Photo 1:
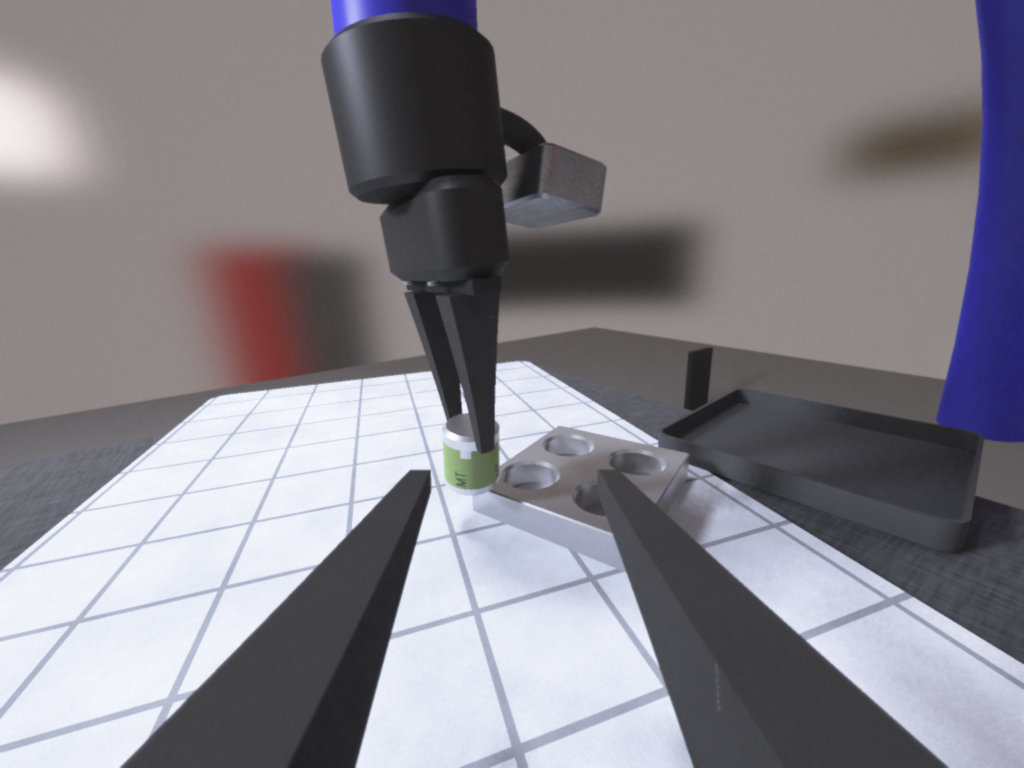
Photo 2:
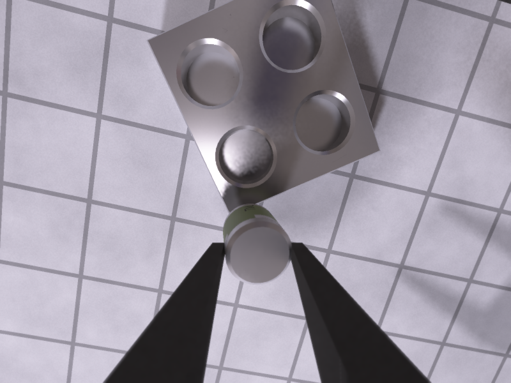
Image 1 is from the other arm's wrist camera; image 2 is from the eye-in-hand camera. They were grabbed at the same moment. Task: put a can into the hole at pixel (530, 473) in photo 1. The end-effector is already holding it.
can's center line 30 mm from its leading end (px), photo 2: [257, 249]
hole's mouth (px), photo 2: [246, 157]
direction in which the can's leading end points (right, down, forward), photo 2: [-0.16, -0.19, 0.97]
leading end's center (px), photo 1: [471, 480]
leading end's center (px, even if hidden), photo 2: [249, 228]
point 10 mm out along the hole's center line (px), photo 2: [246, 158]
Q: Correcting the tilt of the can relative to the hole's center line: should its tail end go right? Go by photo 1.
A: no
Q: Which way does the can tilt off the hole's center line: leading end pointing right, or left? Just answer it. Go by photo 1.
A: left
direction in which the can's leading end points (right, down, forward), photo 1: [-0.02, 0.92, 0.39]
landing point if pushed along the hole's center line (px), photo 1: [473, 495]
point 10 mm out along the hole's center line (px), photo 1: [530, 459]
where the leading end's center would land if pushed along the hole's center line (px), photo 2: [249, 223]
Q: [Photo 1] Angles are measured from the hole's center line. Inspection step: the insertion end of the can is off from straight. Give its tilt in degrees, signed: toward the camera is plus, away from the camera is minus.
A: -6°
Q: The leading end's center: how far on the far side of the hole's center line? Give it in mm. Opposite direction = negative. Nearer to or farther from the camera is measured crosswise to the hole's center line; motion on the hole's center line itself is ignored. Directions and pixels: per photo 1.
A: -20.6
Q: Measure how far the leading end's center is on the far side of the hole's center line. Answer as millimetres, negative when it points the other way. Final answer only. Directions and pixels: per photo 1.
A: -20.6
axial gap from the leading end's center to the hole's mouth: 9.3 mm
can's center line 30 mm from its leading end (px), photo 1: [471, 434]
